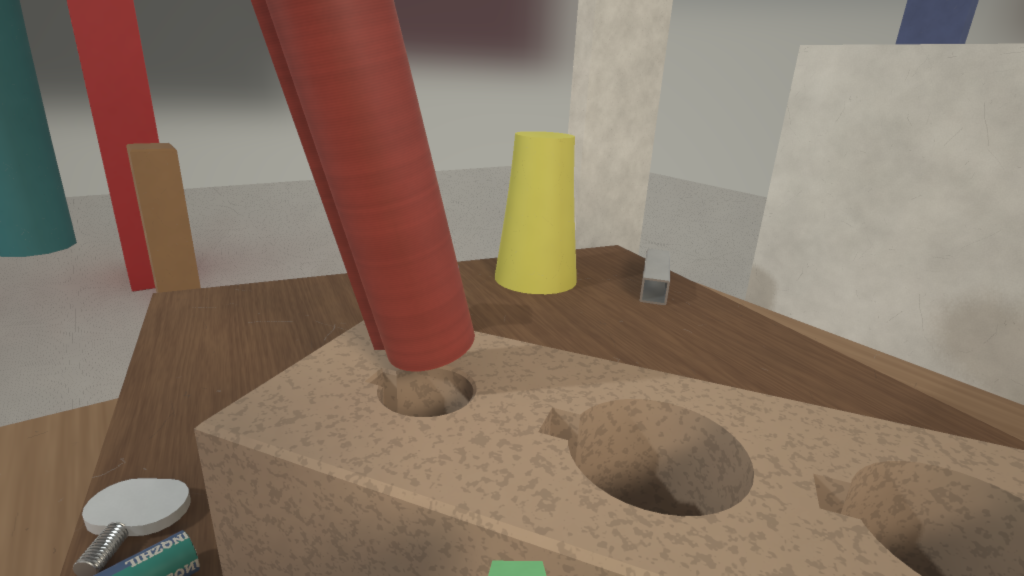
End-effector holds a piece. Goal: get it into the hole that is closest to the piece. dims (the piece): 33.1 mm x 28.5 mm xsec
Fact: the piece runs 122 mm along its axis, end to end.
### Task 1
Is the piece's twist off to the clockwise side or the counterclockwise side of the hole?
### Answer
counterclockwise

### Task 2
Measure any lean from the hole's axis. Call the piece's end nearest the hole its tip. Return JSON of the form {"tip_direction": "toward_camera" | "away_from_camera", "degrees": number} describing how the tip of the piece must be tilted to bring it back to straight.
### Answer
{"tip_direction": "toward_camera", "degrees": 6}

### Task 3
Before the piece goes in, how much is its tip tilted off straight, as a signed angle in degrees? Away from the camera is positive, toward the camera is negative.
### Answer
+6°

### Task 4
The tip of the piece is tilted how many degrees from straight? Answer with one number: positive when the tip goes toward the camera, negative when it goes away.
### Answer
-6°

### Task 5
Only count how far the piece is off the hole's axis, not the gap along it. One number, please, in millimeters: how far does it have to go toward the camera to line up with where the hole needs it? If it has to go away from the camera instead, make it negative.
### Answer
+7.0 mm

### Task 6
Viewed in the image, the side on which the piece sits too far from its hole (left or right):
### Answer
Right

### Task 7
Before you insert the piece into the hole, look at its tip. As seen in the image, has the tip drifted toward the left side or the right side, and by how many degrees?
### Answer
The right side, 13 degrees

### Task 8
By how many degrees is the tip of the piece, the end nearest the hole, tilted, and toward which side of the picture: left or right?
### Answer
13° to the right
